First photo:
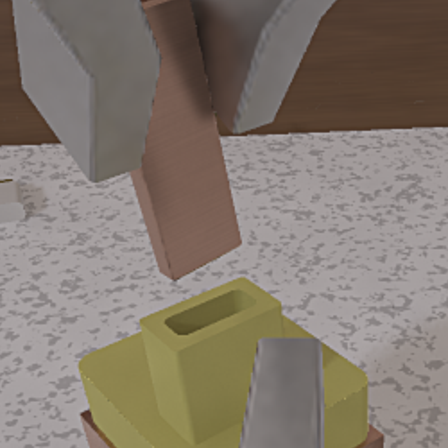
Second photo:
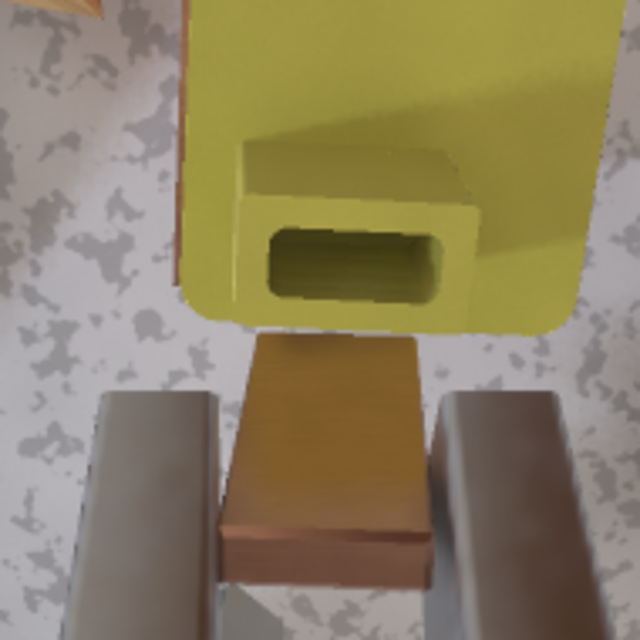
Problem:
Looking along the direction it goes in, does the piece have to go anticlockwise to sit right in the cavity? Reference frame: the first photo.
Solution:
No

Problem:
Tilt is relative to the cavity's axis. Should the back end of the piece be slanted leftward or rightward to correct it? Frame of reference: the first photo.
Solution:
It should be slanted rightward.

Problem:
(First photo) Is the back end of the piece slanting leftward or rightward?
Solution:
It slants leftward.

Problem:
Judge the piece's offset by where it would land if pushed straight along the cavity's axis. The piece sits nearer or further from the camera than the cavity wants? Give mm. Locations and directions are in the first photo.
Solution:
Nearer, 5.4 mm.
